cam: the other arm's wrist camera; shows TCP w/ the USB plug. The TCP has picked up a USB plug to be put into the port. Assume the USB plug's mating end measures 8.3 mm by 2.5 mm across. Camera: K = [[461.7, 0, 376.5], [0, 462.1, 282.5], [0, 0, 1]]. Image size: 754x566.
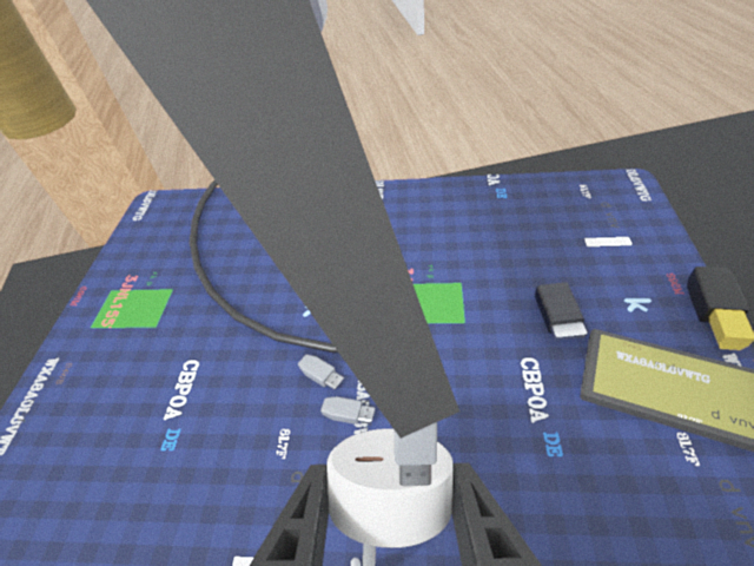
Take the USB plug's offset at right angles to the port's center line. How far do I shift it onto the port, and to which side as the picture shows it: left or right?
12.7 mm to the left

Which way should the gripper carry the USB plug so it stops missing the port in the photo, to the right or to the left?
It should carry it to the left.

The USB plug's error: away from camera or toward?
Toward the camera.

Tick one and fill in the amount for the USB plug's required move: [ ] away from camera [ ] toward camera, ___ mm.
Away from camera, 22.4 mm
